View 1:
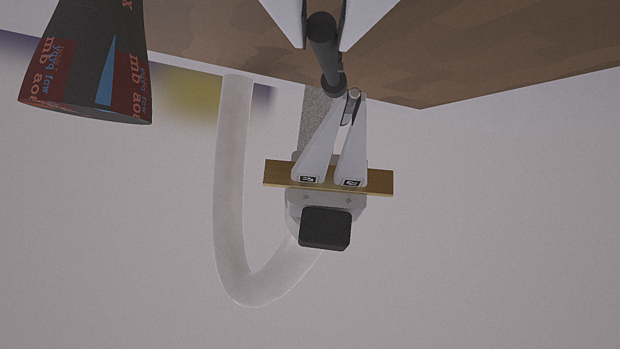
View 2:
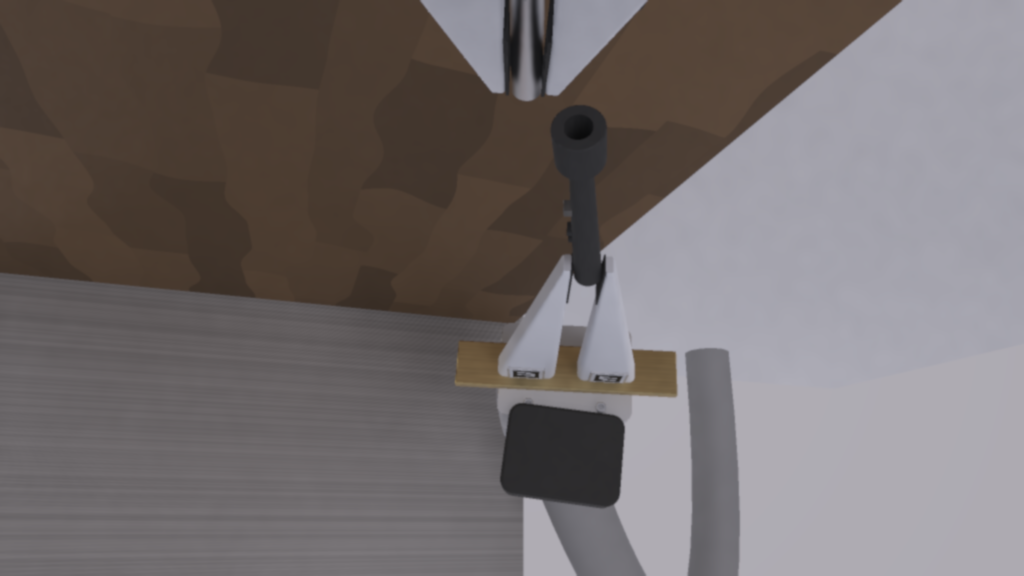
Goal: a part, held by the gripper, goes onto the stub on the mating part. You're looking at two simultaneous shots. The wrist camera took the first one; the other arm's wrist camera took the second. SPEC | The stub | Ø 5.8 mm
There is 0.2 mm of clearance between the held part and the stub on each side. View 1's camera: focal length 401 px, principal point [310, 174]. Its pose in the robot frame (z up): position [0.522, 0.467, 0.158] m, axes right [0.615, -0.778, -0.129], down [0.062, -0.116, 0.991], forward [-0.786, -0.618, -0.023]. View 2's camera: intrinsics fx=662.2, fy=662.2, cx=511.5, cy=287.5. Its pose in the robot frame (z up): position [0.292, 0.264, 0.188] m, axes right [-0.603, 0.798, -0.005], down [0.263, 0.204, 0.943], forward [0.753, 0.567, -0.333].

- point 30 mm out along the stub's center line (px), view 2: [526, 173]
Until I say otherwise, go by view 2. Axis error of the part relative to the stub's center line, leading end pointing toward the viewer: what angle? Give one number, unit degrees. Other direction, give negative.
0.0
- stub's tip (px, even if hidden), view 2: [526, 90]
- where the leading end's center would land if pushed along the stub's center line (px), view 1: [333, 90]
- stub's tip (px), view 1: [354, 92]
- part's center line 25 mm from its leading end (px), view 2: [582, 188]
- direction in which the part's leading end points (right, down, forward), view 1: [0.11, -0.01, 0.99]
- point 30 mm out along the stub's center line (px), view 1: [362, 79]
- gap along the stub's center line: 11.3 mm
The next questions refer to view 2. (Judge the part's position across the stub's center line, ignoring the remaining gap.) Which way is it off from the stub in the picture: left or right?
Right
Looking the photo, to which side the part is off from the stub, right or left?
Right
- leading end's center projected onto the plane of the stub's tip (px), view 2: [582, 92]
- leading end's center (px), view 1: [334, 86]
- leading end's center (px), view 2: [578, 127]
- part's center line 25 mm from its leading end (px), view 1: [331, 72]
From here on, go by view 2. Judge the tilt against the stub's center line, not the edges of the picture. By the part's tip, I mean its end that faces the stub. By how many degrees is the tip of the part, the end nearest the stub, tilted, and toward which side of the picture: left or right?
6.3° to the left
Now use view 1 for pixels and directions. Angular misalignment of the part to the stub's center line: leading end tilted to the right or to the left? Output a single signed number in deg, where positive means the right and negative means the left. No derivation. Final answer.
6.3
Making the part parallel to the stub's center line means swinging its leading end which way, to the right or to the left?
left
